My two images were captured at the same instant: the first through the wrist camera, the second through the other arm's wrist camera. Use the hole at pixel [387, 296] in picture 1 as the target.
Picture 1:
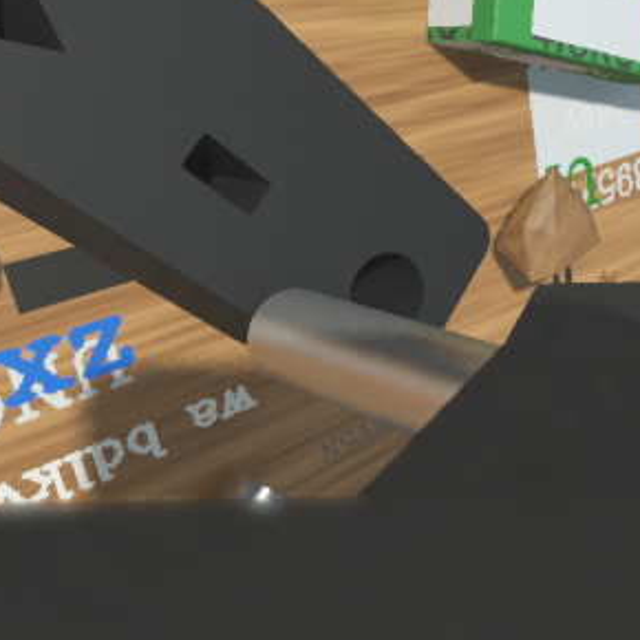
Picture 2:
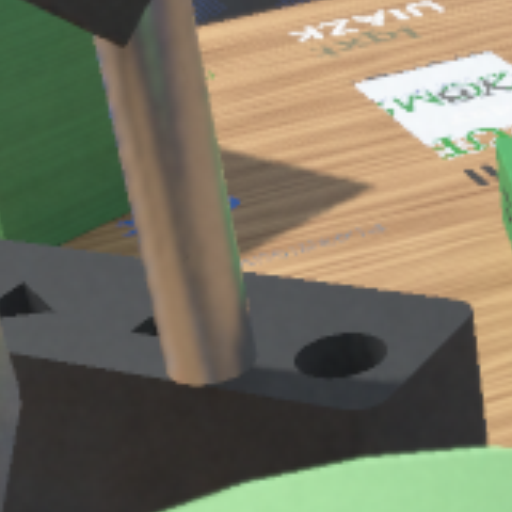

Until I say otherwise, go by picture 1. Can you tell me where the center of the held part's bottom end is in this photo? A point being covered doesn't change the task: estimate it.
(293, 335)

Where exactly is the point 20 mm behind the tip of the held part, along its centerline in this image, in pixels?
(368, 361)

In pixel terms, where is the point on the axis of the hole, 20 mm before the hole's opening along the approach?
(461, 315)

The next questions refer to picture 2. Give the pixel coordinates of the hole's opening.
(340, 355)

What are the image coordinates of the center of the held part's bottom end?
(211, 362)

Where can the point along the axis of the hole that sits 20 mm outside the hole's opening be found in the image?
(323, 247)

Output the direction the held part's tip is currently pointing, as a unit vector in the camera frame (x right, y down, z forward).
[0.11, 0.88, 0.47]

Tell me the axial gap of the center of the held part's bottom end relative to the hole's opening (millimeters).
4.6

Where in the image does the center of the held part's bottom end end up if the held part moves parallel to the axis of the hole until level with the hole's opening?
(216, 386)

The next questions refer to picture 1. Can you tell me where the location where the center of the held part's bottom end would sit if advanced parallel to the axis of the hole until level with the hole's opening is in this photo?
(277, 329)

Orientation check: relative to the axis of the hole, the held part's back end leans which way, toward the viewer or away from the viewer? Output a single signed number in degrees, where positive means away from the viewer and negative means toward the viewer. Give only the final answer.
0

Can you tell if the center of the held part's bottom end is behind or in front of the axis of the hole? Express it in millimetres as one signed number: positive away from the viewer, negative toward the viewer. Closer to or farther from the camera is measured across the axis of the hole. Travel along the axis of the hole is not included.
-18.5

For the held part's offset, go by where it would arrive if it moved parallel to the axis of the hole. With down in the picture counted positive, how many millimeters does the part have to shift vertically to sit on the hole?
-10.9 mm

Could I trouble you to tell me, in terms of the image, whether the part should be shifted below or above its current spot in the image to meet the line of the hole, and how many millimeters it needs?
Above, 10.9 mm

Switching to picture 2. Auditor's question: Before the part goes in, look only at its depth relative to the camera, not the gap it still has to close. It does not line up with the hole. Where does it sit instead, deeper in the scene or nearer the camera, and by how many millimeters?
Nearer the camera, 3.1 mm

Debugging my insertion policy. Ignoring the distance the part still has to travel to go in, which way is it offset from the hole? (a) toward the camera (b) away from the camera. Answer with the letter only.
a
